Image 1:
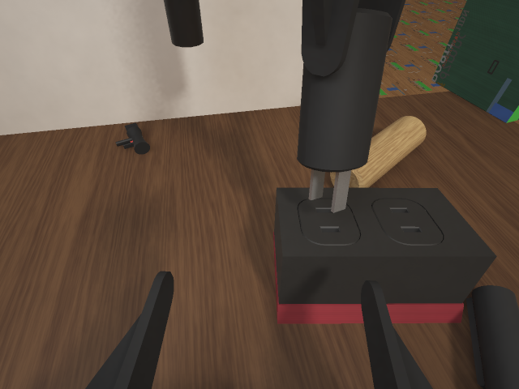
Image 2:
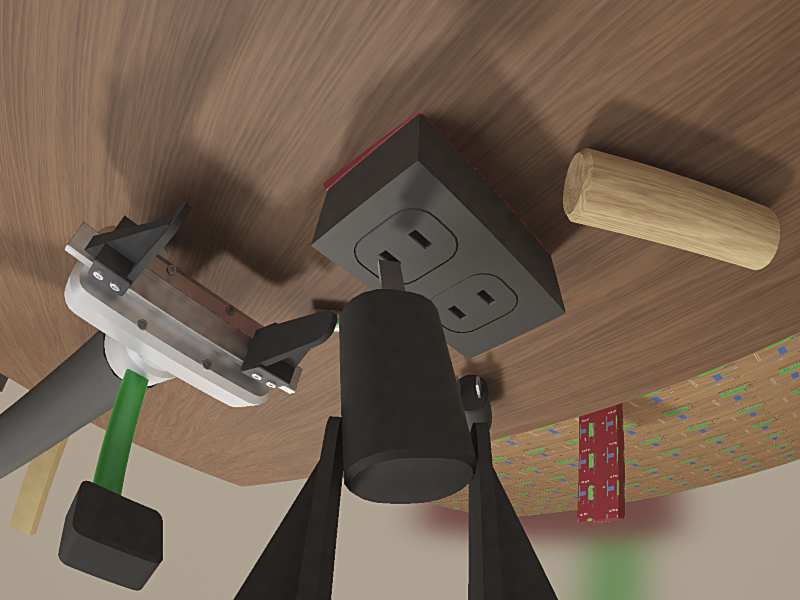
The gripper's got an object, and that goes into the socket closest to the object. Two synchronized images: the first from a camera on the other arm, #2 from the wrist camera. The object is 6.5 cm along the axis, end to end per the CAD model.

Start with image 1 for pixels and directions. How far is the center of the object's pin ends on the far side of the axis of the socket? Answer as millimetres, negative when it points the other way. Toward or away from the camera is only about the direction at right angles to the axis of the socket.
-5.8

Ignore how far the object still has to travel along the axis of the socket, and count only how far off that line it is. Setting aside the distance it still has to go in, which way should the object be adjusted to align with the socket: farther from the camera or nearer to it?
Farther

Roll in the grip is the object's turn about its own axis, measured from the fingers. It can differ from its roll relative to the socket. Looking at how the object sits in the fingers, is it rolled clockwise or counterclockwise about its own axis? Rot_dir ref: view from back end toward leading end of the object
clockwise

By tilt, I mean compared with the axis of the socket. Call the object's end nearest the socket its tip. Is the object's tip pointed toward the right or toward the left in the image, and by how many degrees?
Toward the right, 3°

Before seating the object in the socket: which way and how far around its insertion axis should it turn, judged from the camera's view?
clockwise 32°

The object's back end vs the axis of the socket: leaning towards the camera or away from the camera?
away

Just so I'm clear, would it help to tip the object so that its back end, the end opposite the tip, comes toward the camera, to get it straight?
Yes
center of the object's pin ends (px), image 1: [326, 204]
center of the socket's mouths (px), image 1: [327, 219]
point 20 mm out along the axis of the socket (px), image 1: [334, 181]
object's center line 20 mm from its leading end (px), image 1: [332, 156]
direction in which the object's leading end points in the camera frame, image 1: [-0.02, 0.91, 0.41]
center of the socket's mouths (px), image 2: [405, 249]
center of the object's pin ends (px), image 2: [383, 279]
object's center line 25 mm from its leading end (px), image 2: [391, 339]
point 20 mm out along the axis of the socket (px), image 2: [402, 297]
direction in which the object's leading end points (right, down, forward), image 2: [-0.11, -0.64, 0.76]
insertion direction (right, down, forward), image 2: [0.05, -0.75, 0.67]
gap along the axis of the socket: 12.3 mm
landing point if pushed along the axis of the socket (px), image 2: [386, 251]
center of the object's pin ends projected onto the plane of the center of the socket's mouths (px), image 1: [322, 227]

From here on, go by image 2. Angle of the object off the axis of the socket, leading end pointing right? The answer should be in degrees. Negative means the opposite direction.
-9

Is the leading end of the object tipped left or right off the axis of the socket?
left
